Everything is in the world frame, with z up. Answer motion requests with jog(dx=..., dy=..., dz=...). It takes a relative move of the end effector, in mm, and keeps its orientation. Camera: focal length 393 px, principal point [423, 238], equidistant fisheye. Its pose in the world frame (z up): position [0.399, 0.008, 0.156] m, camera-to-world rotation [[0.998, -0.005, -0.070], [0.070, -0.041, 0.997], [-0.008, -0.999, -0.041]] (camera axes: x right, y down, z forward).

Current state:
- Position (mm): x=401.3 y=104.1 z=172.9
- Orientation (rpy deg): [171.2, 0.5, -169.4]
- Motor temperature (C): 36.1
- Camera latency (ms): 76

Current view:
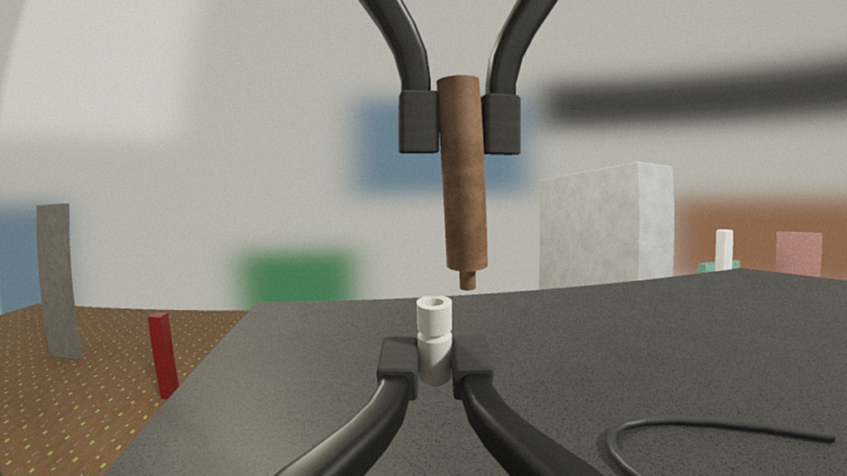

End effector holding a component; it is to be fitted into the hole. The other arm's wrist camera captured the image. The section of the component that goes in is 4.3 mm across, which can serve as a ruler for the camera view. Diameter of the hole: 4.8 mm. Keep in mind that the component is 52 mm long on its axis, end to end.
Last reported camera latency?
76 ms
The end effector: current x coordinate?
401.3 mm
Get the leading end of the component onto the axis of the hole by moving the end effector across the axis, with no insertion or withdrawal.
jog(dx=-8.4, dy=-6.1, dz=-1.4)
